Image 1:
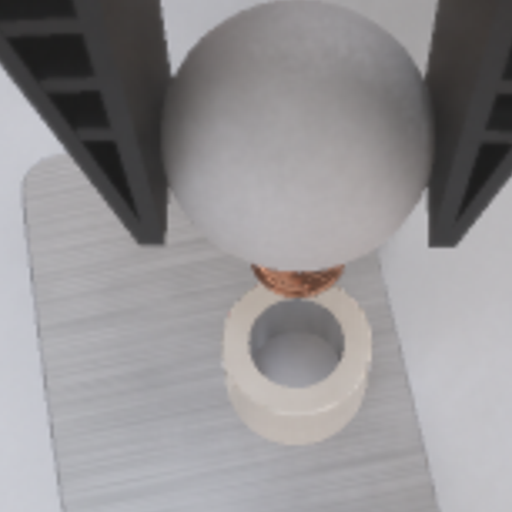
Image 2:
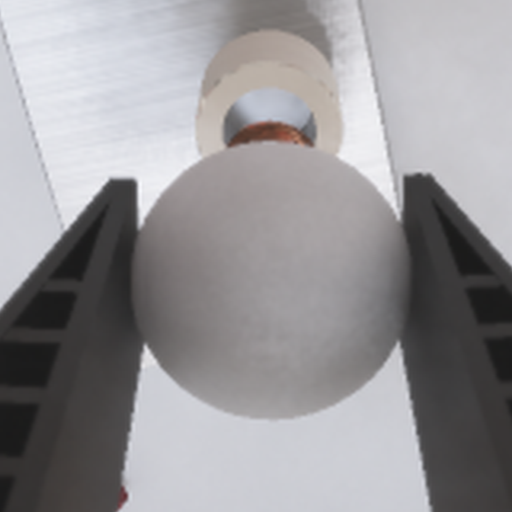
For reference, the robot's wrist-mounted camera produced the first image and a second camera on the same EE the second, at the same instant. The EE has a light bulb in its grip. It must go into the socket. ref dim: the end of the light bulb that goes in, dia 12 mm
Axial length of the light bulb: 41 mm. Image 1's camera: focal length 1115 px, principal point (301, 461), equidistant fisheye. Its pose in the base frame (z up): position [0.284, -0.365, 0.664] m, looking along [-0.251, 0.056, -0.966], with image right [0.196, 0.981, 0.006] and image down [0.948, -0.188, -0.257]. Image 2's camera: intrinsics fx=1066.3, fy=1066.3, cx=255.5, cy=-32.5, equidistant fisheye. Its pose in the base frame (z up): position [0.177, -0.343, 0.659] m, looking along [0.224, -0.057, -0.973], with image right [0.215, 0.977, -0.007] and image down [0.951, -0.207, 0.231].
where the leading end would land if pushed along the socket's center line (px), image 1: (297, 316)

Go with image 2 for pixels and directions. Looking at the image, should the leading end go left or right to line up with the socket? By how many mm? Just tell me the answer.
left, 0.1 mm

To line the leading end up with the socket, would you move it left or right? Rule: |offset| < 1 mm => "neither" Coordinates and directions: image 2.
neither
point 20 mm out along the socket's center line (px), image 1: (296, 282)
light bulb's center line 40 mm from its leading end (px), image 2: (272, 352)
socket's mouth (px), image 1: (296, 342)
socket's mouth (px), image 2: (269, 132)

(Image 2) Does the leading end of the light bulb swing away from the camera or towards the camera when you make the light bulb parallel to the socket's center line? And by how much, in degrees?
0°
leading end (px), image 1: (297, 255)
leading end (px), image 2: (270, 164)
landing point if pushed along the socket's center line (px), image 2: (269, 106)
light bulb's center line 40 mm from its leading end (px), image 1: (298, 62)
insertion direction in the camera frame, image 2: [0.01, -0.23, 0.97]
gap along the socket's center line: 19.3 mm

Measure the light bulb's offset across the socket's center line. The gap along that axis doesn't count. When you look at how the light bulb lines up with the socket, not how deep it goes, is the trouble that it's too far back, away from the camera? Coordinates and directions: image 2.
No

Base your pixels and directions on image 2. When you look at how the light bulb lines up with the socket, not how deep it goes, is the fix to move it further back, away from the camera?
Yes

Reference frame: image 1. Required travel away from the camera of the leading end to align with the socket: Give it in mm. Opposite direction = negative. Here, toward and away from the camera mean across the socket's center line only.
-3.8

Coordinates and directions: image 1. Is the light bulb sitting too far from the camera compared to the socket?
Yes

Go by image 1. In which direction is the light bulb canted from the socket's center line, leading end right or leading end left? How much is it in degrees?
0°
